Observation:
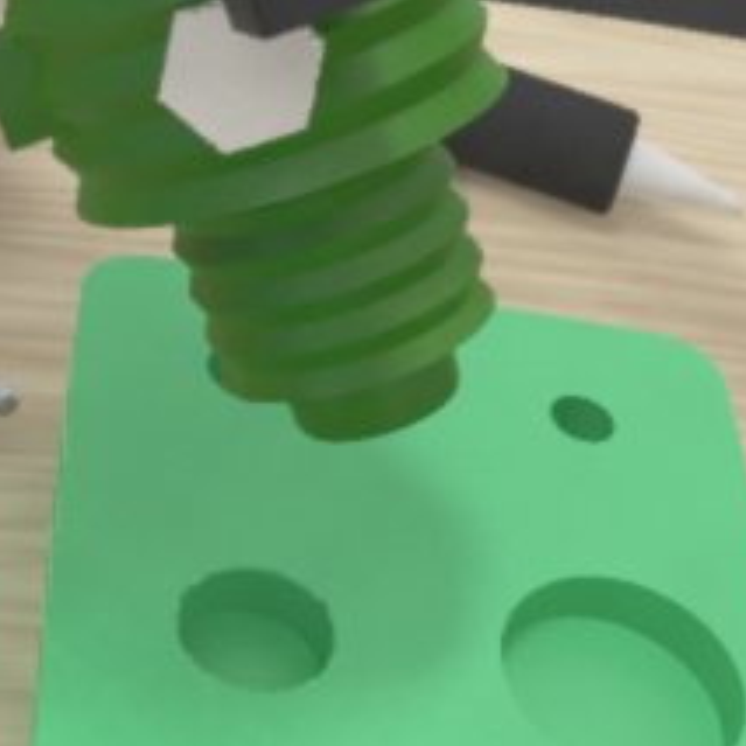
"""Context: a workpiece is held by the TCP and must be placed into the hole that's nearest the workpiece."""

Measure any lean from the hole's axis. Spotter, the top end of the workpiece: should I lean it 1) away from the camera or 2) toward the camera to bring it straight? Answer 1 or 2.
2
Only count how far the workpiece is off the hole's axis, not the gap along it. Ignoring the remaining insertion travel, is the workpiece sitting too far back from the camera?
Yes.
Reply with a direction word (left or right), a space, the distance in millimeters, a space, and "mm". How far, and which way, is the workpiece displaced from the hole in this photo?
right 5.4 mm
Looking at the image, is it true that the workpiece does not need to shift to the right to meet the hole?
Yes
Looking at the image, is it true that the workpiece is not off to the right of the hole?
No
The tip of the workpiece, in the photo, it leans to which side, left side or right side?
right
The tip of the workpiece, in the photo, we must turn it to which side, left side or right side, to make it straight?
left
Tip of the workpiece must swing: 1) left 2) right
1
